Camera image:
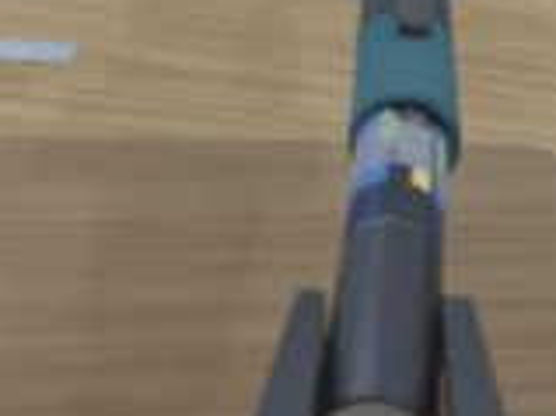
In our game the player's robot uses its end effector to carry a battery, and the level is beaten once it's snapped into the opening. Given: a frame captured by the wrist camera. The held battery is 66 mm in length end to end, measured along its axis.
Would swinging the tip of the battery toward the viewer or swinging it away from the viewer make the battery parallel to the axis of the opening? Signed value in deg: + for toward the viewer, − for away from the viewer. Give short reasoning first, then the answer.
If it were straight, the battery would be seen about 36° from end-on
It's seen about 37° from end-on
Its back end leans 37 - 36 = 1° away from the viewer, so its tip points toward the viewer
Answer: -1
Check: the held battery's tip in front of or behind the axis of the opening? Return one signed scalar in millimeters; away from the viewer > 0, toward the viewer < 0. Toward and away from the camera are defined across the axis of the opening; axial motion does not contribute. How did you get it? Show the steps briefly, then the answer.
Tip at (401, 148), opening at (404, 145)
Gap along the axis ≈ 8.4 mm
Pushed straight in, it lands at (401, 122)
Its miss has a component of 22.7 px toward the viewer
Scale that way ≈ 4.15 px/mm
Offset = 22.7 / 4.15 = 5.5 mm
Answer: -5.5
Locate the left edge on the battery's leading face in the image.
(357, 145)
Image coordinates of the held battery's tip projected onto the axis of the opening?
(404, 171)
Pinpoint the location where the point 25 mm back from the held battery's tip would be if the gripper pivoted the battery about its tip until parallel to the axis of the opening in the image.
(400, 239)
